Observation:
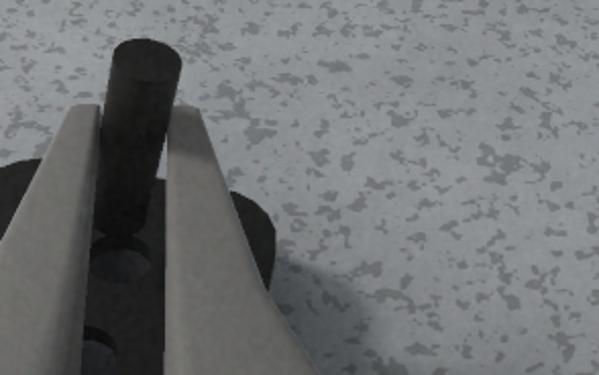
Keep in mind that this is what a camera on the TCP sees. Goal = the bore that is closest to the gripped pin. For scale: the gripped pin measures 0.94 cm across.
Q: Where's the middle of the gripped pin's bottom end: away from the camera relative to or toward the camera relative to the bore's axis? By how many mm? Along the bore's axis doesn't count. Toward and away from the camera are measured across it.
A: Away, 2.3 mm

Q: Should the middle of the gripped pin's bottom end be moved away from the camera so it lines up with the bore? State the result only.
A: No

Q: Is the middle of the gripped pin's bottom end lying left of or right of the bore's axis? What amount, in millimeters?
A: Right, 0.1 mm

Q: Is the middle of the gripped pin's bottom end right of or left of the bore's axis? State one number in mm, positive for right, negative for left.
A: 0.1

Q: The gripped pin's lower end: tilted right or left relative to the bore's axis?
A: Left

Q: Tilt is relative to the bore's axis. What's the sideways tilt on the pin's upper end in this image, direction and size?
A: Right, 10.1°
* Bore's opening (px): (118, 258)
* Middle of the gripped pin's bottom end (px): (116, 214)
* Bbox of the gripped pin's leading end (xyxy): [86, 193, 145, 237]
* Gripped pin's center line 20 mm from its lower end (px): (134, 125)
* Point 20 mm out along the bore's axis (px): (112, 174)
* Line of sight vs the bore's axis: 39.0°
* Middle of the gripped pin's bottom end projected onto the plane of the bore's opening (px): (118, 247)
